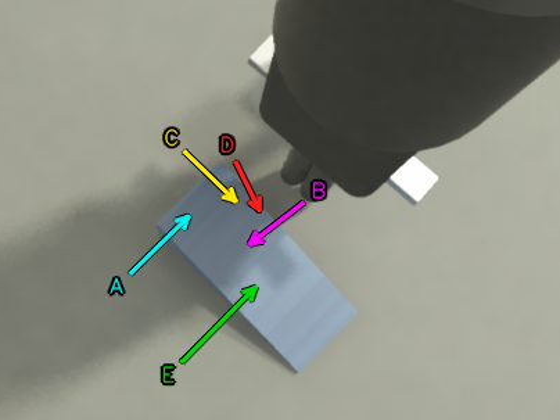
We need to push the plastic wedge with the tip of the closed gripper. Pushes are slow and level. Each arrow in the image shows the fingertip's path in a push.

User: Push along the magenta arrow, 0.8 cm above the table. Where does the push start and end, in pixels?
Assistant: From (303, 203) to (250, 243)

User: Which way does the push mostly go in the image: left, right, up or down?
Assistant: left

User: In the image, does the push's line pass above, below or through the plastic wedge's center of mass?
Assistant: Through it

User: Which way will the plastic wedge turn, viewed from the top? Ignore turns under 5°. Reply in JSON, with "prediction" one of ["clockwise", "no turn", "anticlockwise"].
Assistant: {"prediction": "no turn"}
